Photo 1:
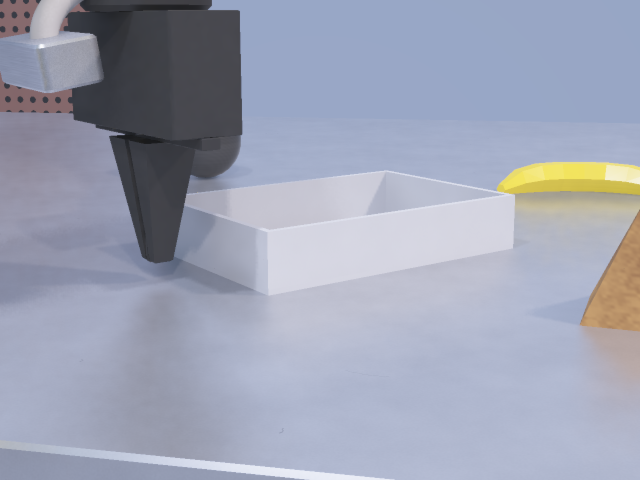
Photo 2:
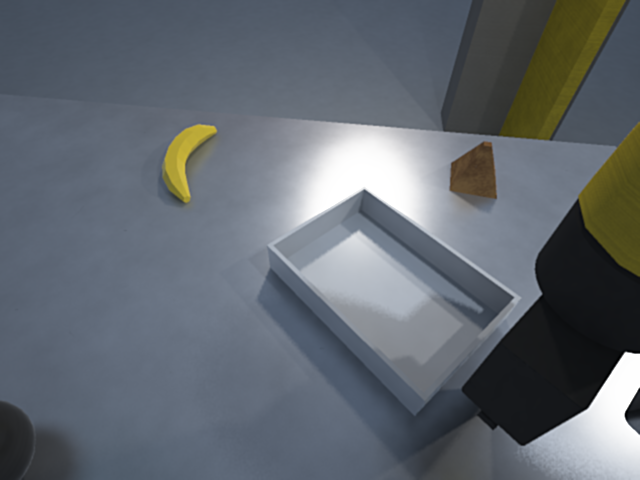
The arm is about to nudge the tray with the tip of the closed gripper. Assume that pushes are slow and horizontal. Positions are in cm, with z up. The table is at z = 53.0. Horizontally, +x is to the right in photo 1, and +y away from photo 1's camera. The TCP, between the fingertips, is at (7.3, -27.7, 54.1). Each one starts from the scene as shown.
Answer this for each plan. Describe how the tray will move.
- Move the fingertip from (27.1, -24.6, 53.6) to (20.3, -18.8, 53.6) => It slides, and turns counterclockwise by about 20° (seen from above).
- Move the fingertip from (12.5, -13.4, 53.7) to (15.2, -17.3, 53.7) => It slides along with almost no turn.
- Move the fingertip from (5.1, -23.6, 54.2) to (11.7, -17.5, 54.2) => It slides, and turns clockwise by about 20° (seen from above).
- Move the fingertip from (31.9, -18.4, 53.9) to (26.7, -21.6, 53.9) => It slides, and turns clockwise by about 5° (seen from above).
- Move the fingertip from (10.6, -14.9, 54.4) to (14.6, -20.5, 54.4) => It slides, and turns counterclockwise by about 10° (seen from above).
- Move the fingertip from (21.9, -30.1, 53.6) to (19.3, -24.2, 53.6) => It slides along with almost no turn.
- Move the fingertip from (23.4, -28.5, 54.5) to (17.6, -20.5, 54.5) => It slides along with almost no turn.
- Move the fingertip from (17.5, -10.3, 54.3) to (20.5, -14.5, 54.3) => It slides, and turns clockwise by about 15° (seen from above).
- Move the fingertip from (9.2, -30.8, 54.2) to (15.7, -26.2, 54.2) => It slides, and turns counterclockwise by about 5° (seen from above).
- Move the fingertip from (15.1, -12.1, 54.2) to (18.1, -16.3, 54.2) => It slides, and turns clockwise by about 10° (seen from above).
